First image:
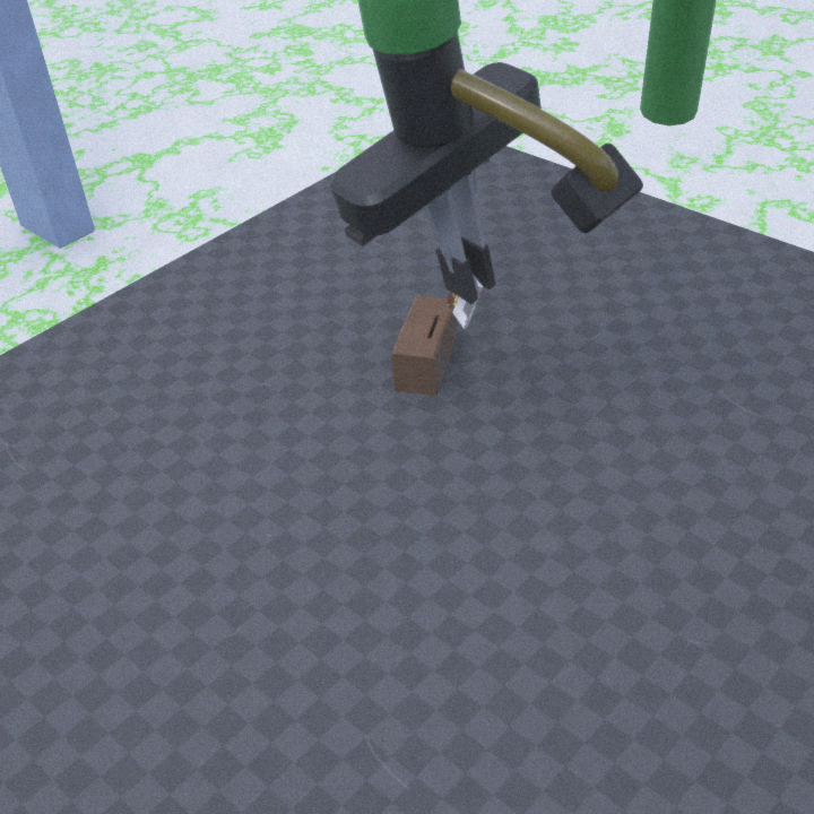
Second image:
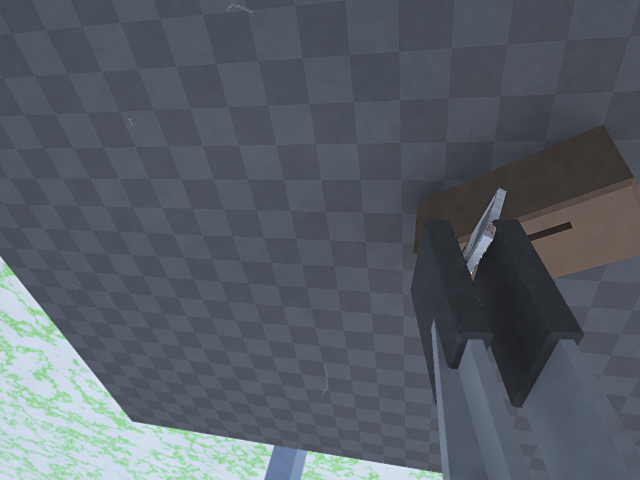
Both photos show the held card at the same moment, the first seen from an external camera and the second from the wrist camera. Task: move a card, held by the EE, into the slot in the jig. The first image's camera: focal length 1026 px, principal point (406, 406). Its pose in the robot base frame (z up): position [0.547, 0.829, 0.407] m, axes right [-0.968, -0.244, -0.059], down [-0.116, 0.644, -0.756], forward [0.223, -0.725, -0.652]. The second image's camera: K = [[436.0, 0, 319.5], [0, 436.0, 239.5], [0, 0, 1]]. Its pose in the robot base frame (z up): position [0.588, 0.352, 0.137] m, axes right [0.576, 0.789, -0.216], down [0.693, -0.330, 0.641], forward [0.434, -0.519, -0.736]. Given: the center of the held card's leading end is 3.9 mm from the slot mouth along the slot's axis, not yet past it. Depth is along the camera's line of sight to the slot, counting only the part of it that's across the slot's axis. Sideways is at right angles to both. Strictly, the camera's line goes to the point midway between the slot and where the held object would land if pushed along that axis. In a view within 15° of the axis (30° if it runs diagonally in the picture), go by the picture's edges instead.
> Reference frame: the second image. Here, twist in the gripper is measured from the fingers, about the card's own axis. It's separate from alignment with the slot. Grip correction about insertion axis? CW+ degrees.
-18°

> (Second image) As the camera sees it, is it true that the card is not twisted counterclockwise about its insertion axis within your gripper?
Yes

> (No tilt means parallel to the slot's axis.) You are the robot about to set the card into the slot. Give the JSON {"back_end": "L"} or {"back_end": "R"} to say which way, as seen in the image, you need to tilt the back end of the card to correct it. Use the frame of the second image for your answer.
{"back_end": "R"}

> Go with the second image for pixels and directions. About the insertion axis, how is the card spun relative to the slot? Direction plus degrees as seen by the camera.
CCW 41°

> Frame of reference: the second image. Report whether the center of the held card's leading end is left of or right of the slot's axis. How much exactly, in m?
Left, 0.0111 m

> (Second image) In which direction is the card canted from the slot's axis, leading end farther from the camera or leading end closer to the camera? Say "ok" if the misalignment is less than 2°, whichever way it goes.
Farther

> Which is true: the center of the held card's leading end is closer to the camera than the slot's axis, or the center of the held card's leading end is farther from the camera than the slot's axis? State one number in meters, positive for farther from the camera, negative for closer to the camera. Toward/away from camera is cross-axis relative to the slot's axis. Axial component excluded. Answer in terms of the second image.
-0.0103

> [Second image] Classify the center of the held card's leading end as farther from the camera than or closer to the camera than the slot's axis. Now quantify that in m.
Closer, 0.0103 m
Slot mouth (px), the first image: (433, 326)
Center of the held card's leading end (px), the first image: (456, 316)
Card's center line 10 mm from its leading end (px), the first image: (461, 303)
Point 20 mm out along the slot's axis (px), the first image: (432, 300)
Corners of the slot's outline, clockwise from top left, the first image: (435, 315), (439, 315), (430, 338), (426, 338)
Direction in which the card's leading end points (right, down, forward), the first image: [-0.27, 0.71, 0.65]
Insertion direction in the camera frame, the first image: [0.06, 0.76, 0.65]
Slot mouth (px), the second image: (525, 239)
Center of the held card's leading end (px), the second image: (481, 225)
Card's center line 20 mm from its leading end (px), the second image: (470, 256)
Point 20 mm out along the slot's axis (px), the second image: (535, 289)
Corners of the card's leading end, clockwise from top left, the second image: (499, 187), (506, 191), (464, 260), (458, 257)
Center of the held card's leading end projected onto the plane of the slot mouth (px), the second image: (480, 217)
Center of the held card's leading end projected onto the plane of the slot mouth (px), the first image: (456, 321)
